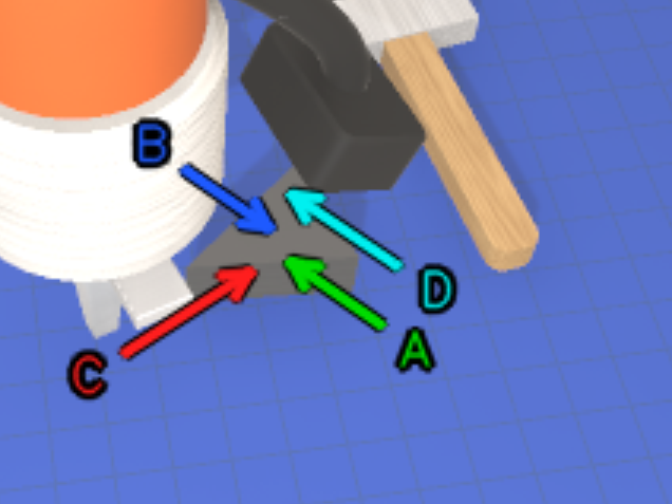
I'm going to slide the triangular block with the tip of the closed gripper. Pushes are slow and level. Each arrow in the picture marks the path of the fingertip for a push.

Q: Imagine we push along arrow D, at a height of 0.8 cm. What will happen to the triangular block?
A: It slides, and turns counterclockwise by about 15° (seen from above).
